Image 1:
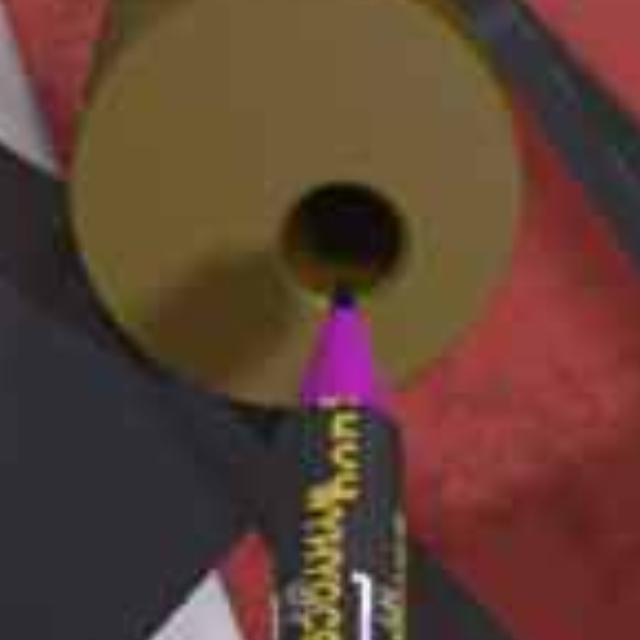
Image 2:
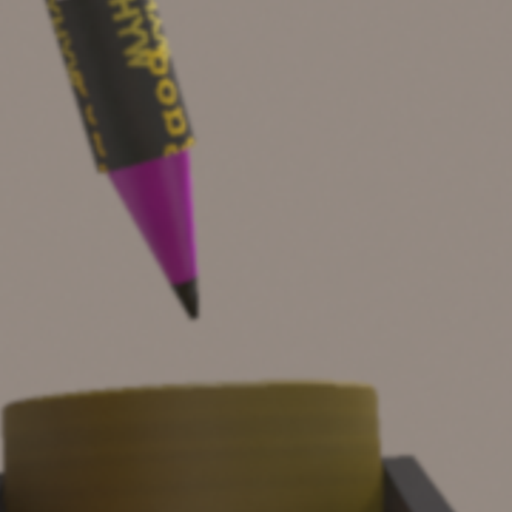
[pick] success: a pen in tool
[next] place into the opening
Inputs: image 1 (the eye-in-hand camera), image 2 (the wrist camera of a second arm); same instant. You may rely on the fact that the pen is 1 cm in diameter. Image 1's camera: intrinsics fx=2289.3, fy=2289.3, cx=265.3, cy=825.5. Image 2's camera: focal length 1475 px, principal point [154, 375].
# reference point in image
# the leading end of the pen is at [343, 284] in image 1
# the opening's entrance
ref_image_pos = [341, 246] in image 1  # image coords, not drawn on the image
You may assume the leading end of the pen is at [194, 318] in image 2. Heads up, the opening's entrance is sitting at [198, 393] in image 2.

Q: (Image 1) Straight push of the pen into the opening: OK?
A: Not yet. Swing the pen's rear end 22° toward the viewer, pivoting on its leading end. Then push it straight in.
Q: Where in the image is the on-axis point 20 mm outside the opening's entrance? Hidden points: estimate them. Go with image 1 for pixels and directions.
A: [343, 349]
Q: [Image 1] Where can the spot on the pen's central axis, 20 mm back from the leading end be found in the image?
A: [339, 474]
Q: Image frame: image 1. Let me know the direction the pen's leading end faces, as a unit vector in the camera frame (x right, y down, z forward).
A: [0.03, -0.86, 0.50]
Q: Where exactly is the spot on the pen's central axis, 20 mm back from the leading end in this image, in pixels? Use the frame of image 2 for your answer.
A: [136, 123]
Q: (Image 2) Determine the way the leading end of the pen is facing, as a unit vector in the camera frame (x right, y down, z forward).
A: [0.29, 0.93, 0.22]
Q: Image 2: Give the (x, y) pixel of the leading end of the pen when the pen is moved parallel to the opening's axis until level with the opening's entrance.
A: [198, 393]
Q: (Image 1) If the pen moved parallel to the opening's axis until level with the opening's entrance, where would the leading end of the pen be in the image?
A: [342, 247]
